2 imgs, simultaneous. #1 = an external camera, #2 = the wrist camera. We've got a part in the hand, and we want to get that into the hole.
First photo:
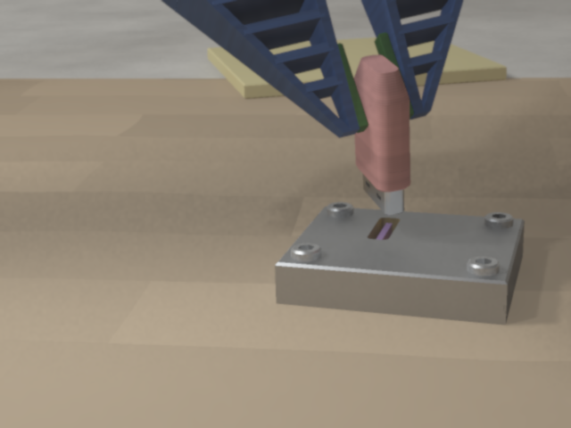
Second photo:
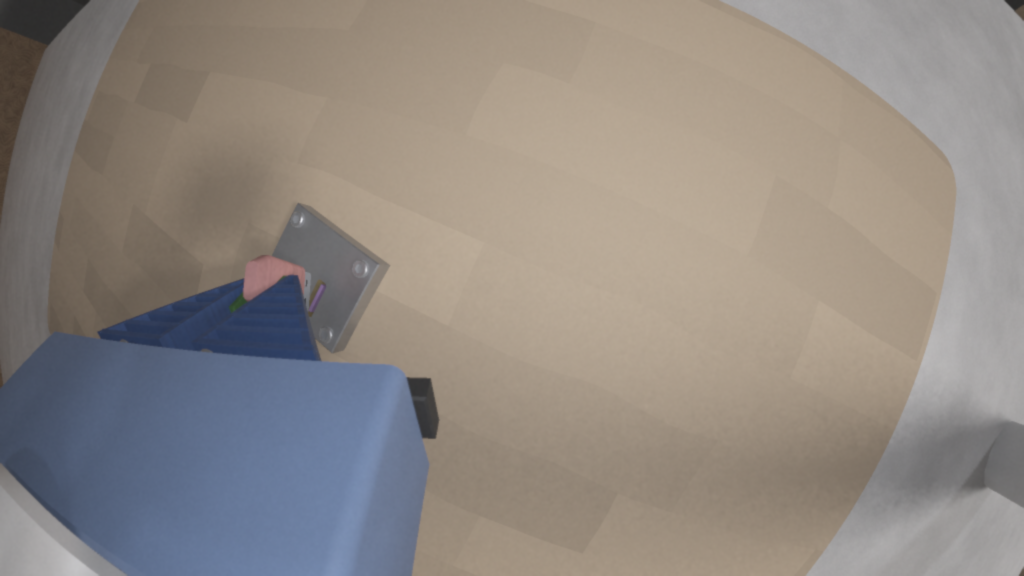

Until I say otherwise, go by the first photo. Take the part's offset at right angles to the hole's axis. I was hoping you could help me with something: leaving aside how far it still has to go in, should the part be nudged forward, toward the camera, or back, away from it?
back
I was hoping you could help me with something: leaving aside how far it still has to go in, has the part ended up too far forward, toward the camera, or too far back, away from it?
forward
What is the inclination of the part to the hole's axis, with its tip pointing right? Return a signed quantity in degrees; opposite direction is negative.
2
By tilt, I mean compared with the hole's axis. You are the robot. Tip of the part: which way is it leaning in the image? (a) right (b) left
a
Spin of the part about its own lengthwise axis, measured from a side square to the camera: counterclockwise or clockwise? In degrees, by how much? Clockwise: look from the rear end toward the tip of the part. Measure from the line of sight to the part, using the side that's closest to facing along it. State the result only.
counterclockwise, 21°
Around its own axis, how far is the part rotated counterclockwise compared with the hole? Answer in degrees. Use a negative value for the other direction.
33
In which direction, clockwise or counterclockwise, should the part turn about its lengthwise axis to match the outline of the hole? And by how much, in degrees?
clockwise, 33°
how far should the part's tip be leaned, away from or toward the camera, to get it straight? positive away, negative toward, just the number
-9°
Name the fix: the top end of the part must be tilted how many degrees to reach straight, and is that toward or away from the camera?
9 degrees away from the camera
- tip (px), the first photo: (383, 200)
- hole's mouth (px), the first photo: (384, 228)
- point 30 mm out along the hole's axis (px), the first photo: (384, 102)
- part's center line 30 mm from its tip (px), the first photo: (379, 76)
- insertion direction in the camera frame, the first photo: [0.03, 0.95, 0.31]
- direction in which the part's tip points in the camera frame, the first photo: [0.07, 0.89, 0.46]
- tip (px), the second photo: (305, 293)
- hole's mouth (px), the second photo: (314, 298)
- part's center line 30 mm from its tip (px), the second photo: (255, 281)
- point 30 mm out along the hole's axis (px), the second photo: (263, 301)
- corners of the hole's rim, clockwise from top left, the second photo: (318, 278), (327, 285), (310, 318), (302, 311)
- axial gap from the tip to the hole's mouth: 7.7 mm
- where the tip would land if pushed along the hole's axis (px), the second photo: (316, 292)
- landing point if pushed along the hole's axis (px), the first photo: (383, 231)
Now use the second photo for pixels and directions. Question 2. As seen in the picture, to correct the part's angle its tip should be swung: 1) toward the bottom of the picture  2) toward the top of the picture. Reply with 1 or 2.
2
